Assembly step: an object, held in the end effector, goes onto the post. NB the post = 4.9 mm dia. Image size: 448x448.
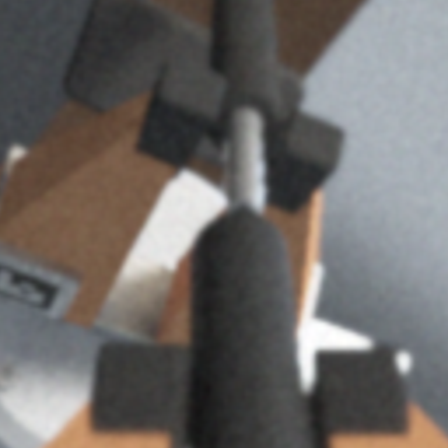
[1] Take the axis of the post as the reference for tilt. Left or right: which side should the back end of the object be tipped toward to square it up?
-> Left

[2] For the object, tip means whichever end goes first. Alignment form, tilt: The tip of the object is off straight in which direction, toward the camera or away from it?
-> The tip is off straight by 2° away from the camera.

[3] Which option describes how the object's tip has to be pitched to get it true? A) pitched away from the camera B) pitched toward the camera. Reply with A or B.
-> B

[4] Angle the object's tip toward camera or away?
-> toward
